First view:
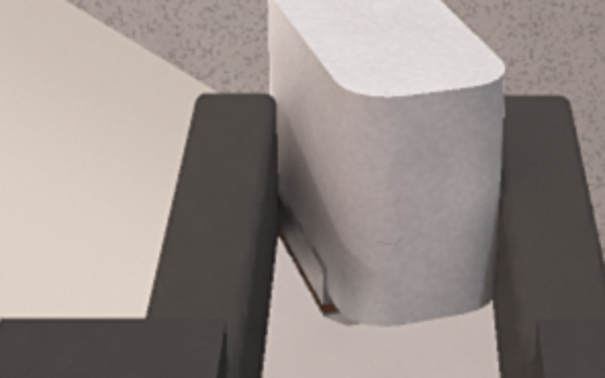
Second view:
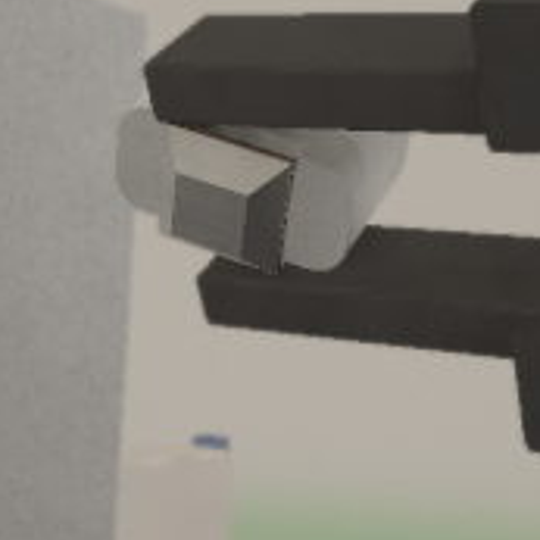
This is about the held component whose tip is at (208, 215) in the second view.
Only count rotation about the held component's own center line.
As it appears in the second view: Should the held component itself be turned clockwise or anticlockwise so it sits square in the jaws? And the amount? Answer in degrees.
anticlockwise, 18.7 degrees
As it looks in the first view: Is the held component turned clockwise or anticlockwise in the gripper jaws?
anticlockwise
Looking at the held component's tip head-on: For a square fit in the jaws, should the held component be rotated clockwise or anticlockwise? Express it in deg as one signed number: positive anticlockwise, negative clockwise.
18.7
